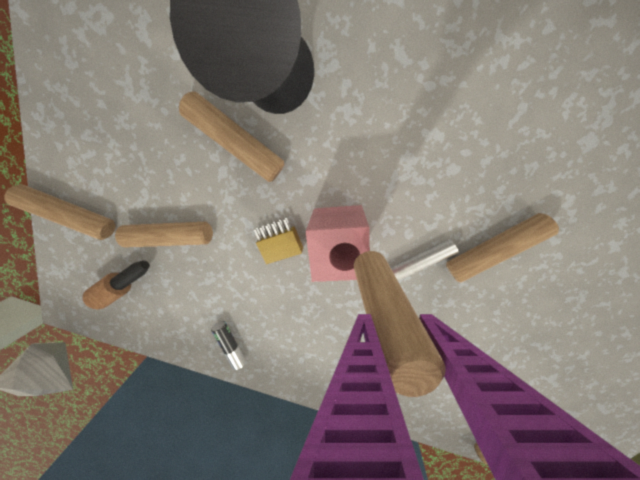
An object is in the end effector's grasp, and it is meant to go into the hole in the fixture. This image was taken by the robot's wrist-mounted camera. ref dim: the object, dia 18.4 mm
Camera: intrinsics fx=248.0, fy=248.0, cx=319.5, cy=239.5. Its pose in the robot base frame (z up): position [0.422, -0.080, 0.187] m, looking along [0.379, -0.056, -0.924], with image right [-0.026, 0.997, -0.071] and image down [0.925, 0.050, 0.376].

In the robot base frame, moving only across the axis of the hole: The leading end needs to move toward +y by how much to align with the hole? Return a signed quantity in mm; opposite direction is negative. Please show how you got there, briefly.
Move to the right ≈ -13.6 mm, along [-0.21, 0.98, 0.00]
Move away from the viewer ≈ -1.8 mm, along [0.98, 0.21, 0.00]
y: -13.6 × 0.98 + -1.8 × 0.21 = -13.7 mm
Answer: -13.7
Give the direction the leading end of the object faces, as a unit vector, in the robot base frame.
[0.01, -0.07, -1.00]
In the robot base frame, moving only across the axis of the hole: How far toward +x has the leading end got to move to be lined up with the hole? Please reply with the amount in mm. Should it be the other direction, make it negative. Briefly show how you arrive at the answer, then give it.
Move to the right ≈ -13.6 mm, along [-0.21, 0.98, 0.00]
Move away from the viewer ≈ -1.8 mm, along [0.98, 0.21, 0.00]
x: -13.6 × -0.21 + -1.8 × 0.98 = 1.1 mm
Answer: 1.1
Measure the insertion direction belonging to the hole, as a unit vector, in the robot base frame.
[0.00, 0.00, -1.00]
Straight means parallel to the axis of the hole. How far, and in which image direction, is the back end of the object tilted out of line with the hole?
4° to the right
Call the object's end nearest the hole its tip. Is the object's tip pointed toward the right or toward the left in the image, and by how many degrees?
Toward the left, 4°
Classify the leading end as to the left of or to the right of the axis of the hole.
Right
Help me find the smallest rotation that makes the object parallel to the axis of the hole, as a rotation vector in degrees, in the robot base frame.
[4, 1, 0]
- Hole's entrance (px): (344, 257)
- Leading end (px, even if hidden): (369, 264)
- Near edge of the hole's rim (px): (342, 242)
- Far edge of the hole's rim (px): (346, 270)
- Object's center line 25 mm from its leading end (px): (379, 288)
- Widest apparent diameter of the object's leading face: 26 px
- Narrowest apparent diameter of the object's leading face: 23 px
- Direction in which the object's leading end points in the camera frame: [0.00, -0.37, 0.93]
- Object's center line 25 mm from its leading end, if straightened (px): (375, 289)
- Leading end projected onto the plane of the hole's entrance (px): (367, 256)
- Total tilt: 4°
